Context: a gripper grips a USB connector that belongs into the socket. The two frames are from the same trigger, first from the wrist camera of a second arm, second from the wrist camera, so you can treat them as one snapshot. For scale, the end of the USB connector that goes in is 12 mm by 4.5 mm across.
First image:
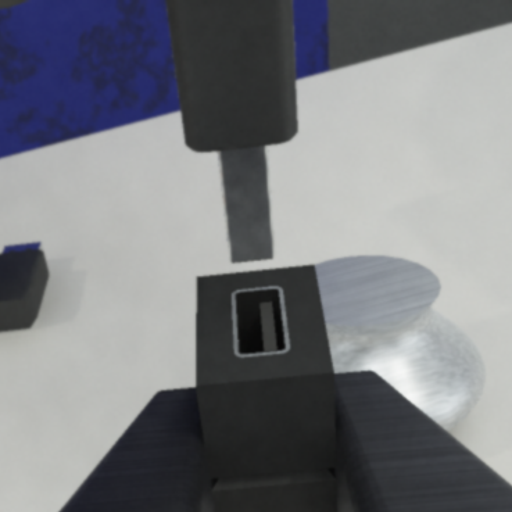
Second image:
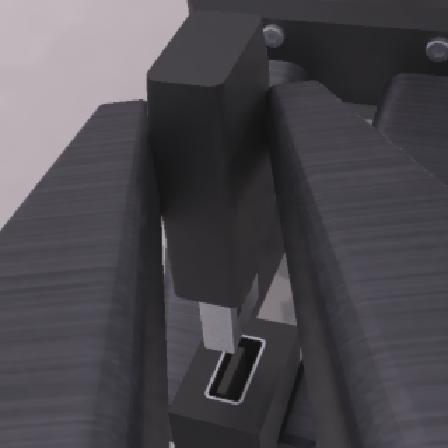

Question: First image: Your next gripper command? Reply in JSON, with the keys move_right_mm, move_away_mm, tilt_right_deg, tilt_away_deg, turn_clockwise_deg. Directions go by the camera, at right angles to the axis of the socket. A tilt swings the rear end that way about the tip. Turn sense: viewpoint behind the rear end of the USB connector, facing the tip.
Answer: {"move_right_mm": 0.2, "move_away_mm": 0.0, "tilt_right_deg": 0, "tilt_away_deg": 0, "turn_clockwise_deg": 0}
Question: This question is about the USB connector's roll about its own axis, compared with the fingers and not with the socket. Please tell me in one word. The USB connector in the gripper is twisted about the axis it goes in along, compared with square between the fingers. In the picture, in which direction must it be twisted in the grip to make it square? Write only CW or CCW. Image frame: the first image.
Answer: CCW
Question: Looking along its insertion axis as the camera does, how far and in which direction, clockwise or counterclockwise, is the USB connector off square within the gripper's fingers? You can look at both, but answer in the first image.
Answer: It's 23° clockwise off square in the fingers.
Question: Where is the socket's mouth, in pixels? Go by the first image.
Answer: (259, 320)
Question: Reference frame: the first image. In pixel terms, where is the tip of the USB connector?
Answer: (250, 232)
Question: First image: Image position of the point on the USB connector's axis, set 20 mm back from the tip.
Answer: (230, 16)
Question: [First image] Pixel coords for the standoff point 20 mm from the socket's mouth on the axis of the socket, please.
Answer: (243, 138)
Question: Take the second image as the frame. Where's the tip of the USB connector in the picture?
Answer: (232, 321)
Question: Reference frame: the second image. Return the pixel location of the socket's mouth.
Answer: (235, 367)
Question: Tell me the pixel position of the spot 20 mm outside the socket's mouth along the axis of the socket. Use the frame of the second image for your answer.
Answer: (226, 274)
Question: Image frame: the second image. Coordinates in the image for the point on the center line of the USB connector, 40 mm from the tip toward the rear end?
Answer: (209, 86)
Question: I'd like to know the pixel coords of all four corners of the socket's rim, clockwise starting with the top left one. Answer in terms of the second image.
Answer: (233, 334), (263, 341), (239, 403), (206, 395)
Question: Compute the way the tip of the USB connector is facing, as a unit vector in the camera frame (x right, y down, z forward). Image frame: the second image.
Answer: [0.12, 0.74, 0.66]
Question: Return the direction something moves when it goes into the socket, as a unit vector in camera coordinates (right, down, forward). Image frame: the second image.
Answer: [0.12, 0.74, 0.66]
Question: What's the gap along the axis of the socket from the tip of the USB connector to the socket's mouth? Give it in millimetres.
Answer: 10.4 mm
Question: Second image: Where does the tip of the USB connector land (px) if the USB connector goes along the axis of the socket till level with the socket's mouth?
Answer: (237, 367)
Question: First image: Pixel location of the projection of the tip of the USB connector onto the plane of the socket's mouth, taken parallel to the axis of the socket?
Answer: (257, 320)
